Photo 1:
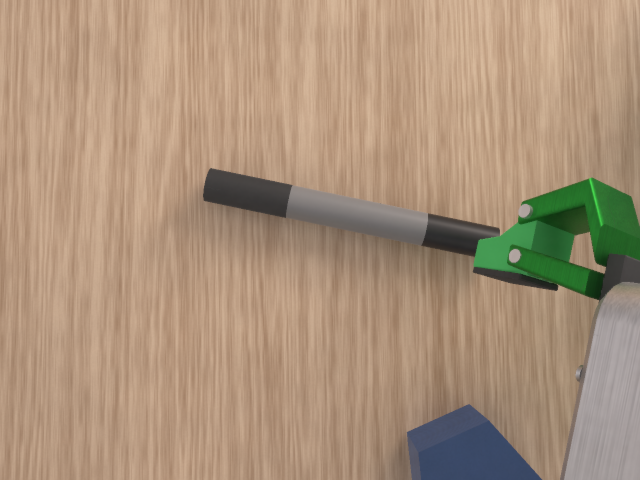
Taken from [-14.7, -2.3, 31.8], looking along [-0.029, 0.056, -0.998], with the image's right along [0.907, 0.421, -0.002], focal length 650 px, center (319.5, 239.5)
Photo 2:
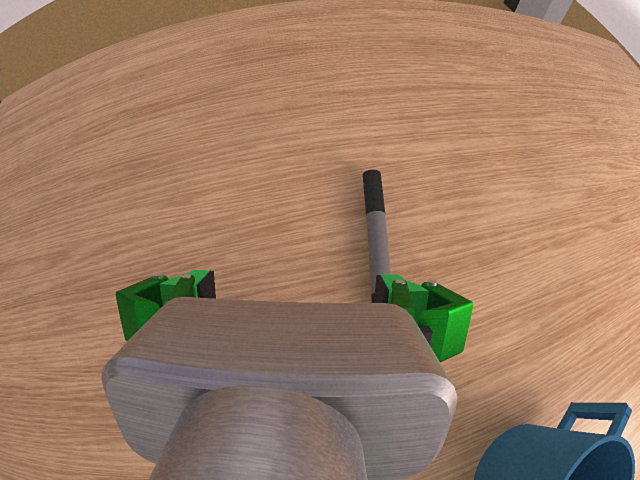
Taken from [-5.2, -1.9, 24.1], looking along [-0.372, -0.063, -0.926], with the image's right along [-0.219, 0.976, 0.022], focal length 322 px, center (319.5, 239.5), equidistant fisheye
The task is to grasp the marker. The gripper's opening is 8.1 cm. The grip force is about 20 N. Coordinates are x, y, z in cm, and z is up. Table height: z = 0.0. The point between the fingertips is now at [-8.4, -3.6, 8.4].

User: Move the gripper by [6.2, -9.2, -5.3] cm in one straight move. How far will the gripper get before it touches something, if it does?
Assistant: About 9.6 cm

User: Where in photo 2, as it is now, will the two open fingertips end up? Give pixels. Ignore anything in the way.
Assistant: [104, 351] and [202, 366]
